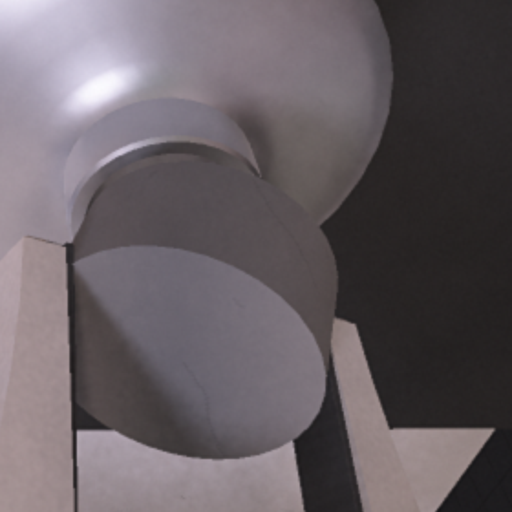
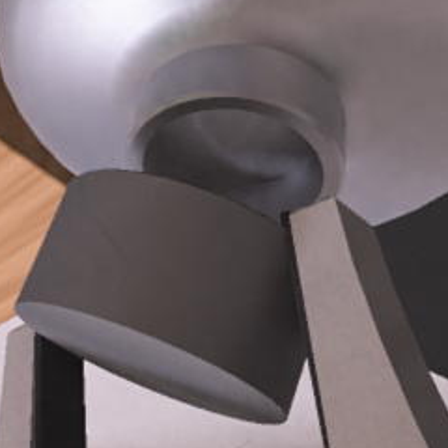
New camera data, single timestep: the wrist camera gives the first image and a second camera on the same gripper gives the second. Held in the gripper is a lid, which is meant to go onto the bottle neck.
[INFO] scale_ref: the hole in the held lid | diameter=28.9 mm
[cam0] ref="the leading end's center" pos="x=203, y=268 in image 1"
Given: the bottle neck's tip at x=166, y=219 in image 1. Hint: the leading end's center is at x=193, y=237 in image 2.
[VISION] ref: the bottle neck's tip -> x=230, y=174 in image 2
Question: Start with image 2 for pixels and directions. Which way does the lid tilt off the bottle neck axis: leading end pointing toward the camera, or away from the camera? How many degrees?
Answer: Toward, 19°
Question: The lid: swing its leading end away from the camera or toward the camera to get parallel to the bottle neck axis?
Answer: Away
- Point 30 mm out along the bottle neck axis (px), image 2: x=201, y=379
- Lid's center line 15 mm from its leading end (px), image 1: x=175, y=354
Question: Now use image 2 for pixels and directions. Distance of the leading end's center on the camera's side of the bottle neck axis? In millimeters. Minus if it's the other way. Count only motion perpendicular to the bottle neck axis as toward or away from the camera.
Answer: 3.6
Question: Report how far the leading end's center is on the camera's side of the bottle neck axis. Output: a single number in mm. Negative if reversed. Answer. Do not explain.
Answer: 3.6
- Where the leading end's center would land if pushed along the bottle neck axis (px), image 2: x=207, y=151
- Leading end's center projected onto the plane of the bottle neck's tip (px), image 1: x=185, y=194
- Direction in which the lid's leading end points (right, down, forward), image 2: [0.40, -0.86, 0.32]
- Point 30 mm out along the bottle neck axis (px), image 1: x=204, y=399
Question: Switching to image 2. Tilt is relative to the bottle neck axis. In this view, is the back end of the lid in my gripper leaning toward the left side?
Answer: Yes
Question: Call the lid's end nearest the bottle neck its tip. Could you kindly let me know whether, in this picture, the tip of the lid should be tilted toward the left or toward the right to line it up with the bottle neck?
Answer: The tip should be tilted toward the left.
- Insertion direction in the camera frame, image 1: [-0.04, -0.64, 0.77]
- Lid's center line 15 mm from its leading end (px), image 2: x=147, y=357
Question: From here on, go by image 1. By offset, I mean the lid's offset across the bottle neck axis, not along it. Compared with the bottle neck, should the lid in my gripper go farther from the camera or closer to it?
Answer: It should go farther from the camera.
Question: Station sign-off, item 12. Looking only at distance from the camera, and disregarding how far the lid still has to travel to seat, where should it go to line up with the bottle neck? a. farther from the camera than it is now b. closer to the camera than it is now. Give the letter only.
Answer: a
